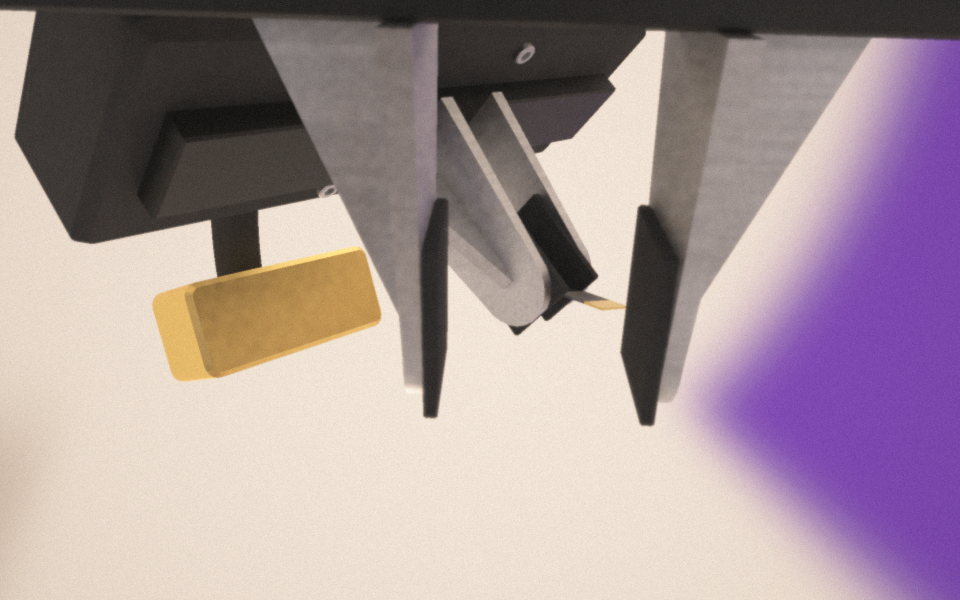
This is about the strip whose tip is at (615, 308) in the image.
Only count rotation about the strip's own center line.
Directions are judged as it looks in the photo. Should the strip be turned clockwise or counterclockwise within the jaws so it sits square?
counterclockwise
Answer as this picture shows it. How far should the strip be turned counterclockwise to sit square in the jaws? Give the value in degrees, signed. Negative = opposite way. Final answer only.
14
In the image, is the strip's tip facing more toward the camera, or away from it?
toward
